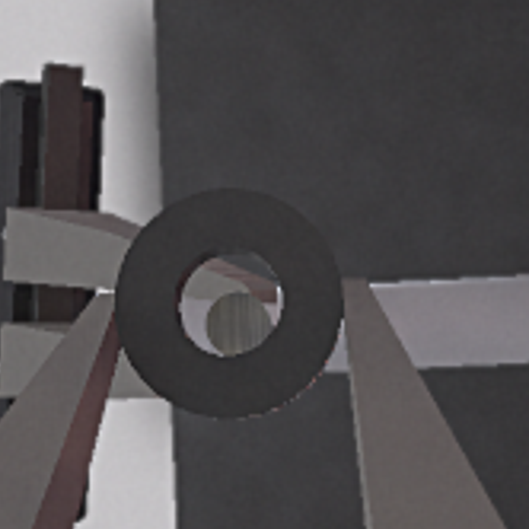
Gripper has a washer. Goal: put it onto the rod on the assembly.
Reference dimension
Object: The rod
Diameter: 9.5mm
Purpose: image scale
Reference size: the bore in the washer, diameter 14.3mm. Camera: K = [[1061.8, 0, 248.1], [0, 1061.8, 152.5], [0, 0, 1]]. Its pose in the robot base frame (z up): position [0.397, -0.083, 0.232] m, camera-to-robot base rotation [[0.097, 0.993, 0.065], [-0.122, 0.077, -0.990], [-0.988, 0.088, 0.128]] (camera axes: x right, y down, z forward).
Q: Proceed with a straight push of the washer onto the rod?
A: Yes. It's lined up and straight, so guide it straight on.
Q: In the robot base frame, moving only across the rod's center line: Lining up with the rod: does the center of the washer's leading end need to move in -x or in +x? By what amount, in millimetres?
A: +x, 1 mm
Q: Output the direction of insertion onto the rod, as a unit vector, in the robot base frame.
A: [0.32, -0.94, 0.08]
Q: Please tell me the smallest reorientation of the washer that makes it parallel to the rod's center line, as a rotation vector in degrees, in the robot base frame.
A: [0, 0, 0]
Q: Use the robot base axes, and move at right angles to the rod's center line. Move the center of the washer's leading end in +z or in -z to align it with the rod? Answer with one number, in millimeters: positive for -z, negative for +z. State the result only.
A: 0
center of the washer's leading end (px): [232, 305]
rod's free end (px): [237, 324]
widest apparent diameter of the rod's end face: 65 px
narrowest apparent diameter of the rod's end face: 64 px
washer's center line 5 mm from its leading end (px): [228, 301]
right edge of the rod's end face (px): [269, 324]
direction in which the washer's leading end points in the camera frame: [0.07, 0.25, 0.97]
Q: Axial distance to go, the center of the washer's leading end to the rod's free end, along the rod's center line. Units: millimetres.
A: Unclear from nearly end-on: probably 2 to 19 mm. A look from the side would help.
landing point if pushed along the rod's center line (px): [237, 313]
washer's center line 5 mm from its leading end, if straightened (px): [228, 301]
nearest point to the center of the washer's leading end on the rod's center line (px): [231, 317]
